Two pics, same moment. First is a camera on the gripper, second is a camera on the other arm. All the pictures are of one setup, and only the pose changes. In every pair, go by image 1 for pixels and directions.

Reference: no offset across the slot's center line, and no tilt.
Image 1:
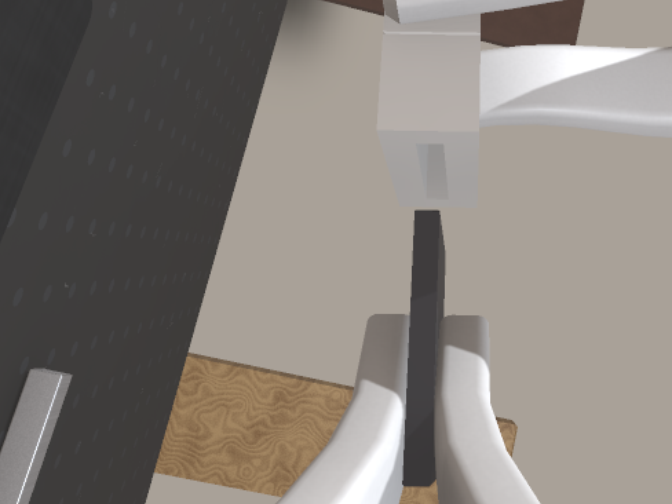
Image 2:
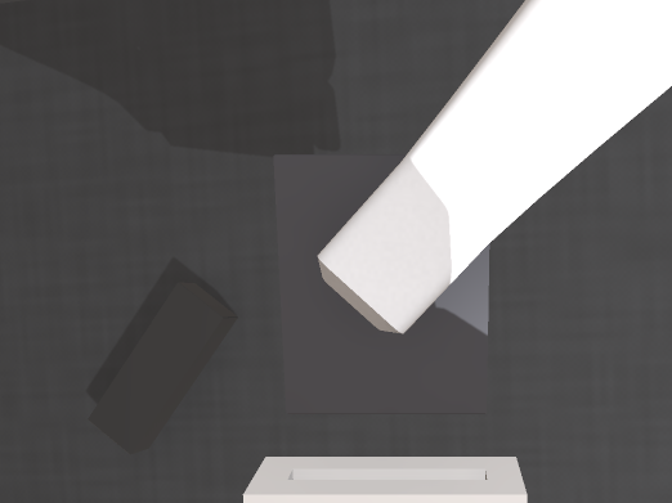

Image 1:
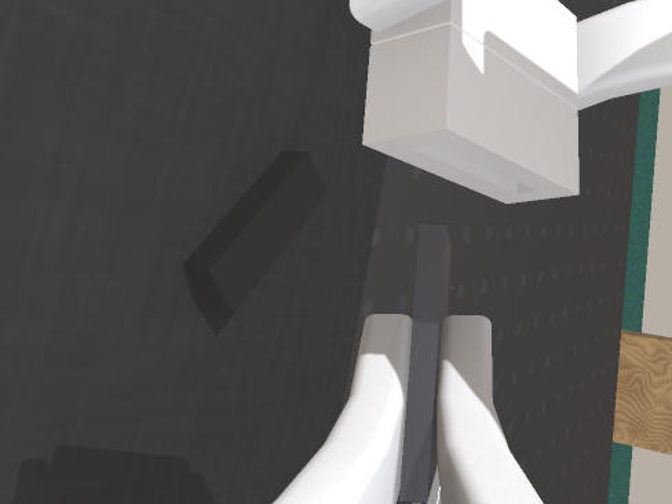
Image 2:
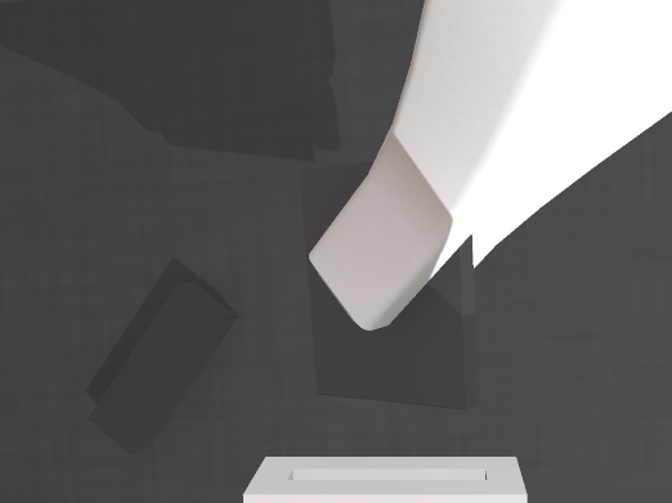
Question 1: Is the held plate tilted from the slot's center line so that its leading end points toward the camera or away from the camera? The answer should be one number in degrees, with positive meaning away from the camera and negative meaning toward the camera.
-5
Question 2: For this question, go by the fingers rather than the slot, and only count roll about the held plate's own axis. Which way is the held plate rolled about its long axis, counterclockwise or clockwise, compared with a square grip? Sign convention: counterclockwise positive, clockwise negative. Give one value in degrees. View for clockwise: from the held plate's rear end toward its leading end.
0
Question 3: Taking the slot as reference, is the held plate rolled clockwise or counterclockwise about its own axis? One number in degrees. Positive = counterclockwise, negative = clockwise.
-34
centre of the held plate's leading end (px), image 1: [437, 234]
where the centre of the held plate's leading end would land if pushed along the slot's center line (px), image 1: [440, 176]

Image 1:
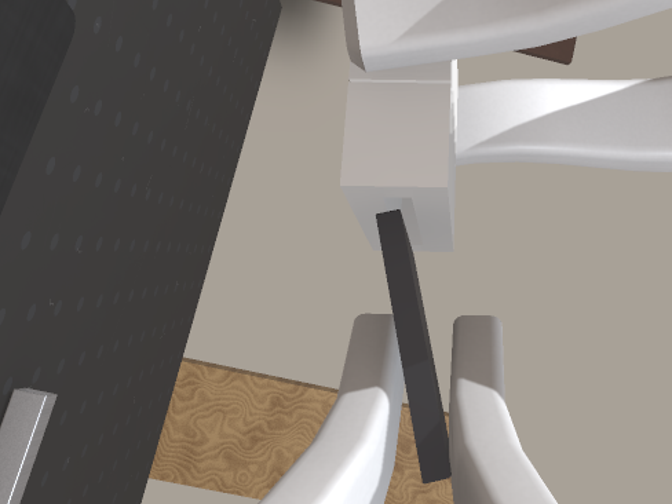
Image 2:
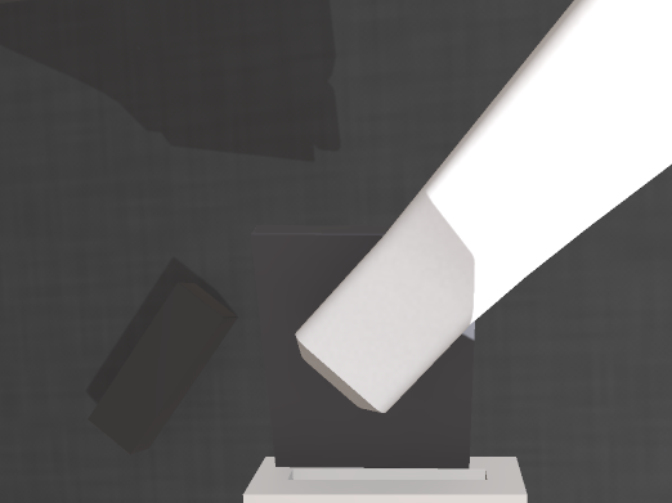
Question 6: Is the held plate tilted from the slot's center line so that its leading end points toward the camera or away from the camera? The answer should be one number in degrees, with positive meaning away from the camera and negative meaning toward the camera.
2
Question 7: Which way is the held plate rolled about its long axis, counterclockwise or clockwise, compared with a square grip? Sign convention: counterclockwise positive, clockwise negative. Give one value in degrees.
0
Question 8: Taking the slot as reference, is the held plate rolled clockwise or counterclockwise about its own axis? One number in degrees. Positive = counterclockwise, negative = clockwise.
0
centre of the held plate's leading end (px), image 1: [396, 235]
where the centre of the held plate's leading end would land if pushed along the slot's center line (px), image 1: [396, 227]

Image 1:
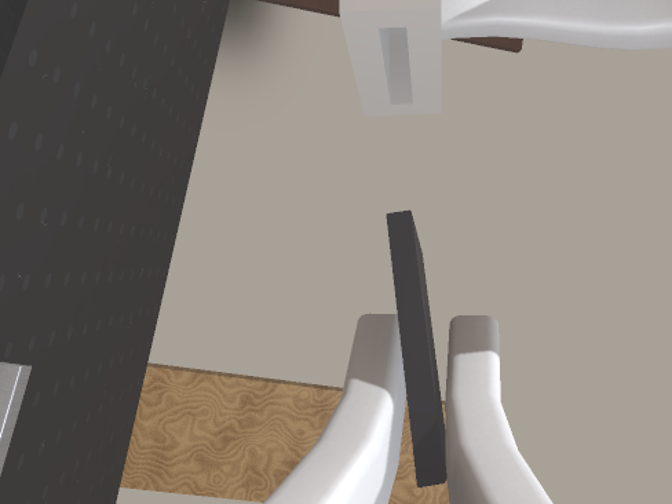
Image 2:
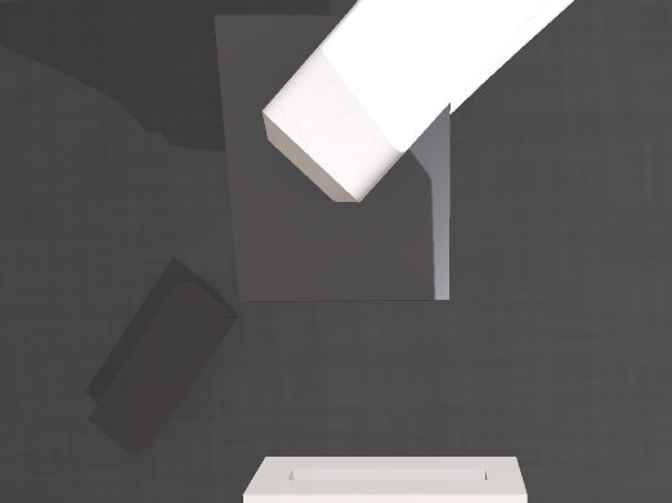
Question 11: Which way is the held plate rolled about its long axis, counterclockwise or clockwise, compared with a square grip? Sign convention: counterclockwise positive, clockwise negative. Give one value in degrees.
0
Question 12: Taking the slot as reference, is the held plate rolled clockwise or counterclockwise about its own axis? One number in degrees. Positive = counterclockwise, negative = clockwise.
2
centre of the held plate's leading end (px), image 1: [406, 234]
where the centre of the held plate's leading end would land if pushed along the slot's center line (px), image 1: [401, 83]

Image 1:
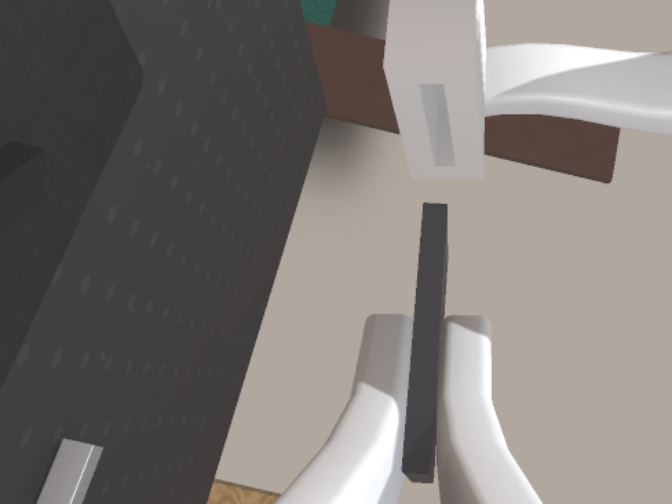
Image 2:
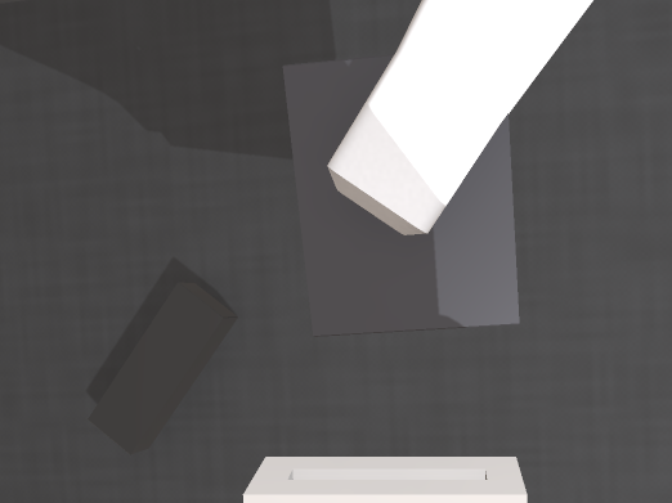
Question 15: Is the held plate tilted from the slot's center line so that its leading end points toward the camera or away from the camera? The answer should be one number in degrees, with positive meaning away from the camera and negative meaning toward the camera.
-5
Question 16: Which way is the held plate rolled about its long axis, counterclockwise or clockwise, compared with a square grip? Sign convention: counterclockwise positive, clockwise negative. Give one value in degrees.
-1
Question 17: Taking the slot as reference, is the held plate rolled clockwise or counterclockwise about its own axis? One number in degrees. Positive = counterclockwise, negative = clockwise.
-5
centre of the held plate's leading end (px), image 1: [436, 234]
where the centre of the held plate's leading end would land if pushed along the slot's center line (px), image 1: [442, 116]
